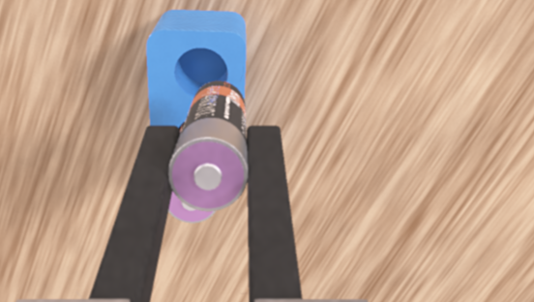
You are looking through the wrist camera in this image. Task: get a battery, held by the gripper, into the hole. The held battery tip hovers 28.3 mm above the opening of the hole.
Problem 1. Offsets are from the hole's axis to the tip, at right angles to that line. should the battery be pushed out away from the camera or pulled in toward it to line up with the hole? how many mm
pulled in toward the camera, 1.9 mm

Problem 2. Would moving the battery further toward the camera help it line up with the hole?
Yes

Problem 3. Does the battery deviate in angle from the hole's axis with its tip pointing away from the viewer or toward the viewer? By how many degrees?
Away, 8.6 degrees

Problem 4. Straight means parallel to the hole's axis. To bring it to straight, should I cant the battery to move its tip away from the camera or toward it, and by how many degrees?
Tip toward the camera, 8.6°

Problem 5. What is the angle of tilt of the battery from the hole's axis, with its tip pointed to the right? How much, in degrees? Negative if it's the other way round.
1.3

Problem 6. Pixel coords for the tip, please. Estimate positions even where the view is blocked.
(218, 106)

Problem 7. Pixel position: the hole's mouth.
(201, 73)

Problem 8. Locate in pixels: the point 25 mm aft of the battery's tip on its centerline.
(215, 125)

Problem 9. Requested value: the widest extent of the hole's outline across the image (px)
54 px

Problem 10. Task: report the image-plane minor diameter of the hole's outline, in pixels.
50 px

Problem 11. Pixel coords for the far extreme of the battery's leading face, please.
(214, 131)

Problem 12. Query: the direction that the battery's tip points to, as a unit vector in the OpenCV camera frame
[-0.01, -0.27, 0.96]

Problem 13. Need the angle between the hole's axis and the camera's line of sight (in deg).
20.6 degrees

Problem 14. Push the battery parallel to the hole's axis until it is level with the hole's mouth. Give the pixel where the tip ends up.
(221, 80)
